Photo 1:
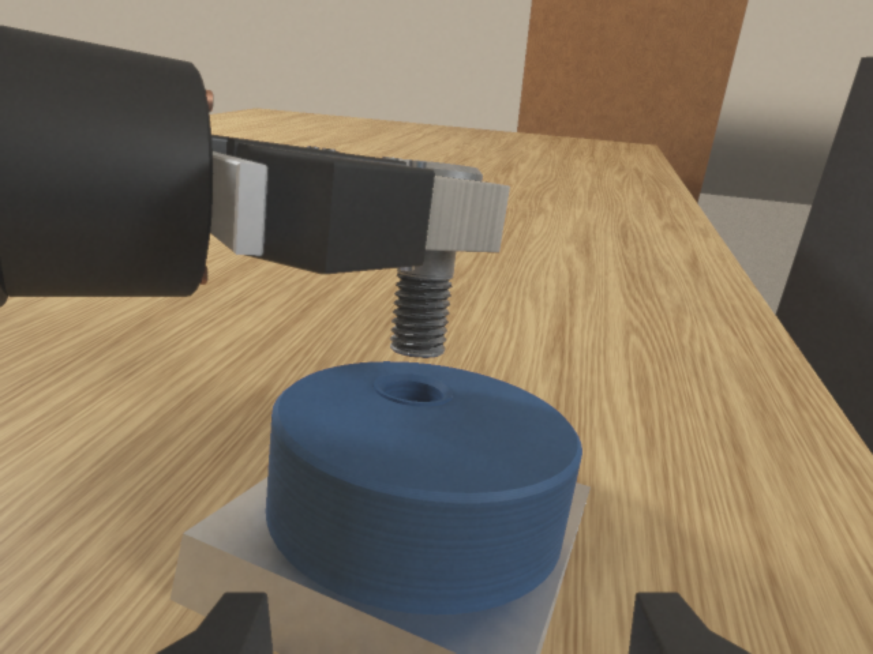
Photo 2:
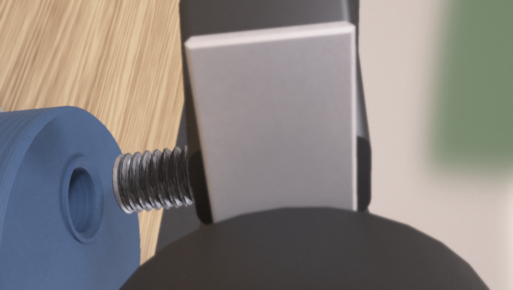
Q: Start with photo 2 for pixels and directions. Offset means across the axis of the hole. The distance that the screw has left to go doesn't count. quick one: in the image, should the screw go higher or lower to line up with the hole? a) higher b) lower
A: b

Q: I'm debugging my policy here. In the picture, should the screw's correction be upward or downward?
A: Downward

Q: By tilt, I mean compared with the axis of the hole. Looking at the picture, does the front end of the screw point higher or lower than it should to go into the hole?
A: lower

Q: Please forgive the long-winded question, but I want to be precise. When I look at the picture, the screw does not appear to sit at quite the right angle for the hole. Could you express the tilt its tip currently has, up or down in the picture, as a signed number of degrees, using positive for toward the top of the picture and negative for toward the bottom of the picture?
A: -2°

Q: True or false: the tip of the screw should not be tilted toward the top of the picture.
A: False
